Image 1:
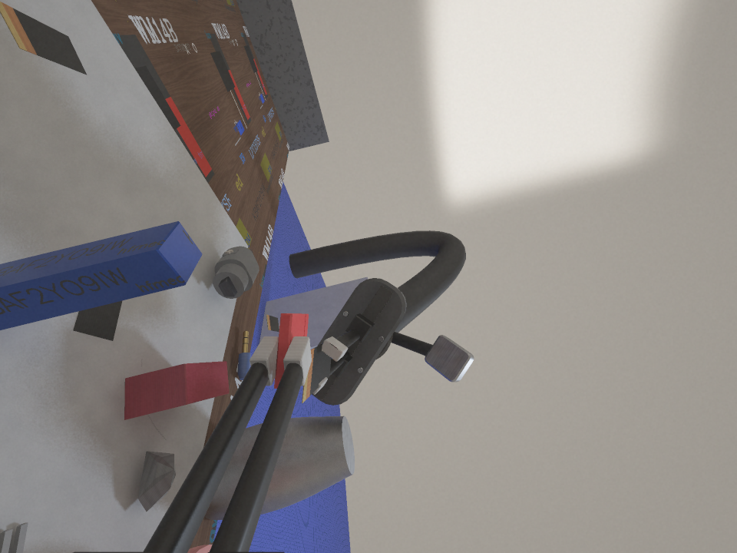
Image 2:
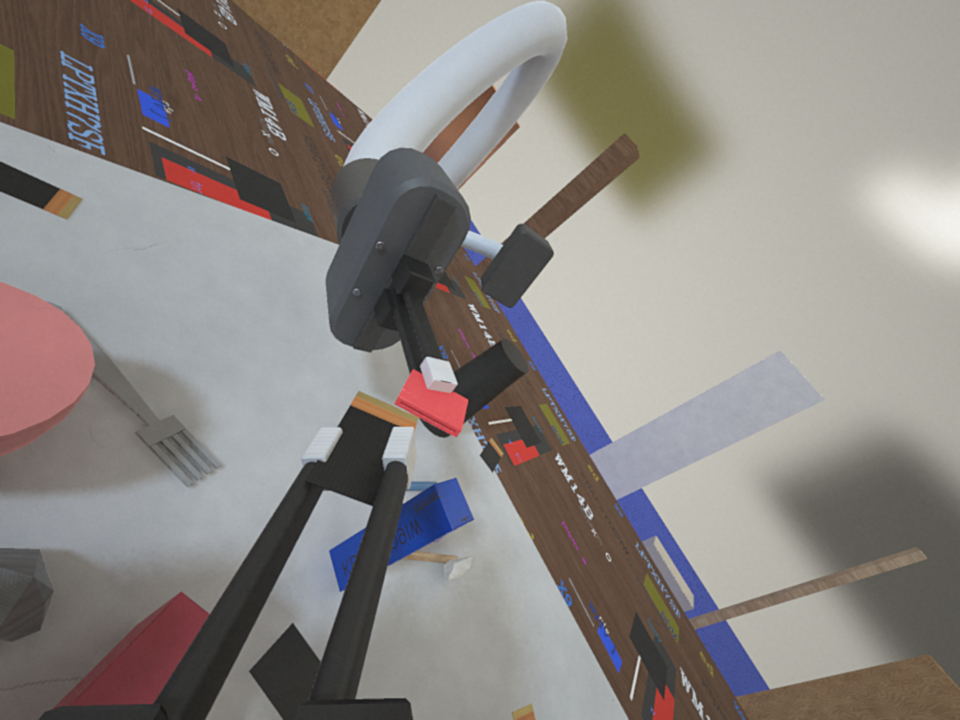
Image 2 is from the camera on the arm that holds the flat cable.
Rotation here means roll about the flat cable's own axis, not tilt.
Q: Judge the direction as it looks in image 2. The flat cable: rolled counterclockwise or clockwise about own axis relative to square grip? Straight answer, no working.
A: clockwise
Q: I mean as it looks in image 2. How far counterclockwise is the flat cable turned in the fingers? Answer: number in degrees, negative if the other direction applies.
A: -29
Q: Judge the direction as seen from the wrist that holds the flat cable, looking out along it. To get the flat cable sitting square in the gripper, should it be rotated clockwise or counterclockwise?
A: counterclockwise
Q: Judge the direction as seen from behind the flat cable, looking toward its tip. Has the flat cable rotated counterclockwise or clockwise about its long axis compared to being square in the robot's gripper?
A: clockwise
